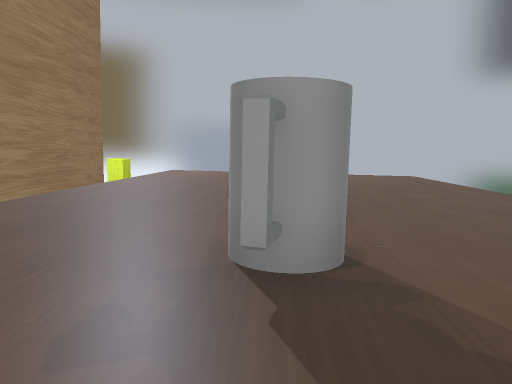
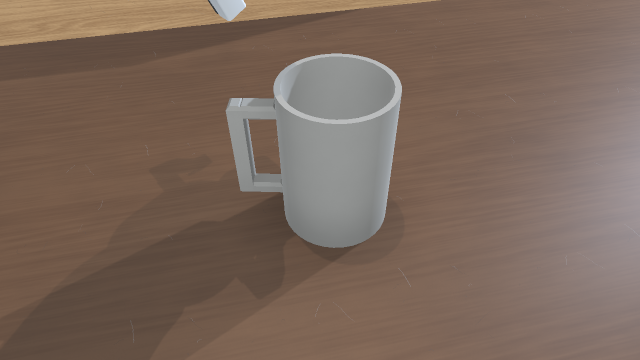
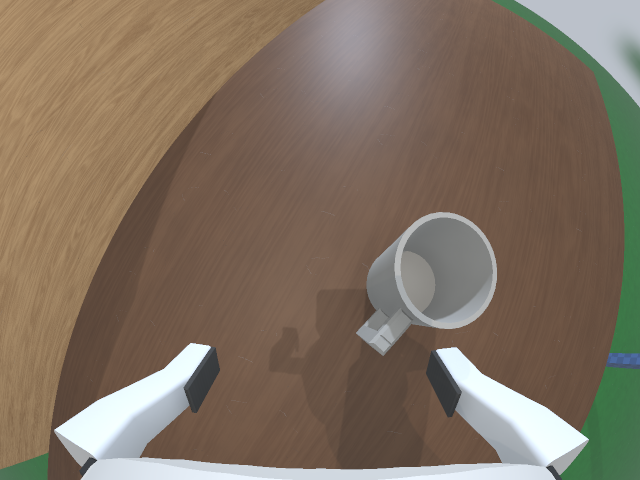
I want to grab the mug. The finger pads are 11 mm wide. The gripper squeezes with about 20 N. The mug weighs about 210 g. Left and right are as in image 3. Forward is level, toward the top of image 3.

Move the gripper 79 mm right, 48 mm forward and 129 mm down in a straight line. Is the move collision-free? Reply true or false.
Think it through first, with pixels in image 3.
Path of the gripper's tip: [323, 366] to [412, 275]
Height above the table: 143 mm to 14 mm
After 54 mm, a finger hits the mug at [443, 322].
Answer: false
